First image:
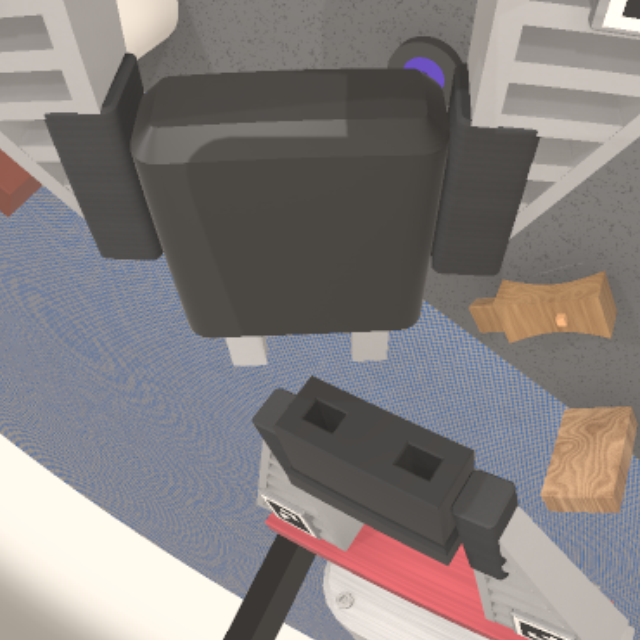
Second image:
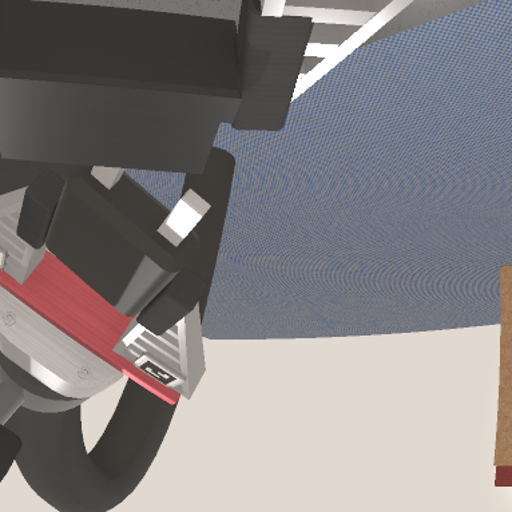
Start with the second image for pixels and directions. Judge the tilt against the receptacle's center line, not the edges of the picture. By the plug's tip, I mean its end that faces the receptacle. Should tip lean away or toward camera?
toward

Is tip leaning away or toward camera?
away

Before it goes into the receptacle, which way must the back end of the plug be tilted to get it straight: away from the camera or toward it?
The back end must be tilted 3° away from the camera.

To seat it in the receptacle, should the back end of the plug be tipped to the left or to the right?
right

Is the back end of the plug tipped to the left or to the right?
left

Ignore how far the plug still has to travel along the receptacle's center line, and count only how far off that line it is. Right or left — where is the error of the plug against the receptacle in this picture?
Right

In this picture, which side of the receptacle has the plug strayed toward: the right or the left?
It has strayed toward the right.

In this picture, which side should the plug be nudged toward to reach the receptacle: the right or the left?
It should be nudged toward the left.

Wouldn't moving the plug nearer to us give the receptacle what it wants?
Yes

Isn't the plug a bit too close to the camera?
No
